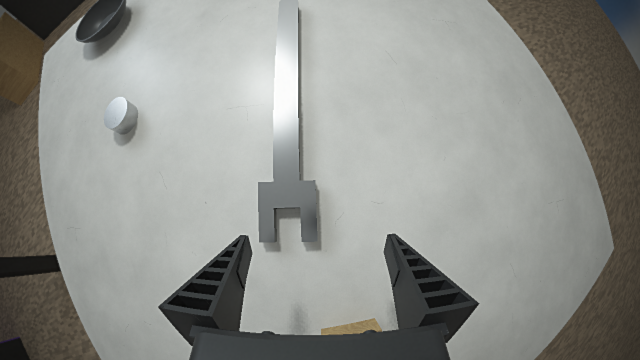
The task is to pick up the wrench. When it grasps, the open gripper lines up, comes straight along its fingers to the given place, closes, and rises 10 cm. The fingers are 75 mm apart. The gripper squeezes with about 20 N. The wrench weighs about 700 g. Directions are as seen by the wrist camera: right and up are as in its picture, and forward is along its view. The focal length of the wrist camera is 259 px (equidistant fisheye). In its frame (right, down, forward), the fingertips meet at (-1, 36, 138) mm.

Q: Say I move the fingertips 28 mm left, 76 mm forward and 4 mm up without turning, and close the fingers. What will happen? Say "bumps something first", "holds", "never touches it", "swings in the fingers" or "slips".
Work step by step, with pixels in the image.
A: Open fingertips: (242, 217) and (330, 217)
Their height above the table: 11 mm
Way in: clear.
The fingers overlap it by 8 mm from their tips.
Width at the pads: 49 mm
Once gripped, the pads press on it head-on.
Weight: about 700 g
Center of mass: (286, 108)
That's more twist than the pads can resist.
Answer: swings in the fingers

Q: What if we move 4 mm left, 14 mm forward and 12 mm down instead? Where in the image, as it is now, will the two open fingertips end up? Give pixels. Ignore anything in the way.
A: (251, 256) and (372, 255)

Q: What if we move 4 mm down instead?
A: (250, 250) and (384, 249)

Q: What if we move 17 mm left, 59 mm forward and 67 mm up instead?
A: (249, 140) and (345, 138)

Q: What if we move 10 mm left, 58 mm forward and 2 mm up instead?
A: (257, 223) and (354, 222)

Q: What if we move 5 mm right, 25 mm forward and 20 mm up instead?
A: (266, 205) and (383, 203)

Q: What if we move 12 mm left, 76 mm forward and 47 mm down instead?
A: (262, 273) and (348, 274)

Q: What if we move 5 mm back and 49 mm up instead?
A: (246, 155) and (388, 154)

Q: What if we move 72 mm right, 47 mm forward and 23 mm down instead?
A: (364, 259) and (453, 252)
